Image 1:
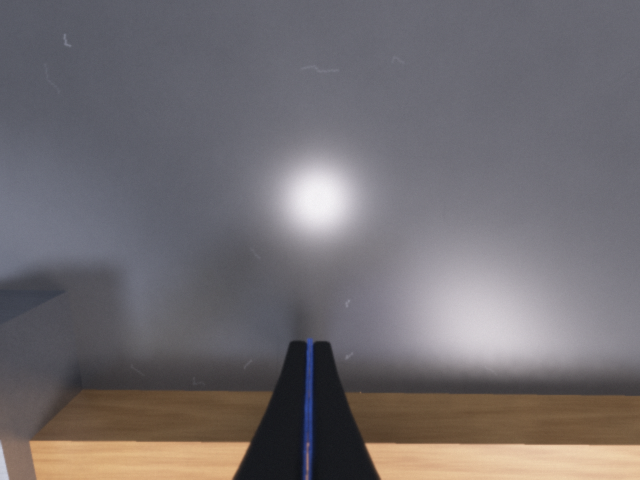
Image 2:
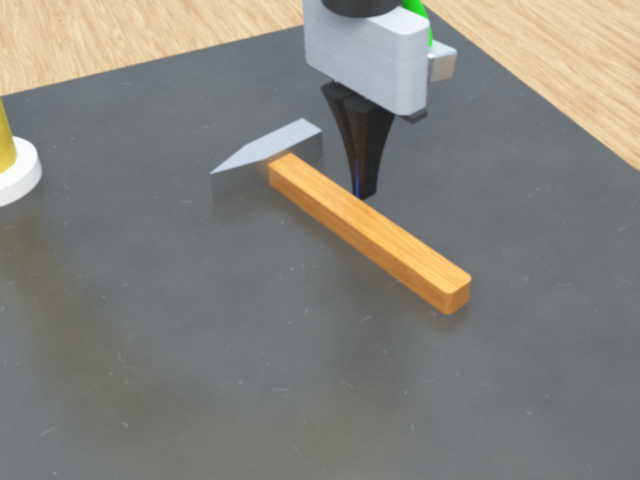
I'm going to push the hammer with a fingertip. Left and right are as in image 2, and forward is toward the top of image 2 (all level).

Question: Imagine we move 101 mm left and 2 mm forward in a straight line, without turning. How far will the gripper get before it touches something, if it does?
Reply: About 12 mm
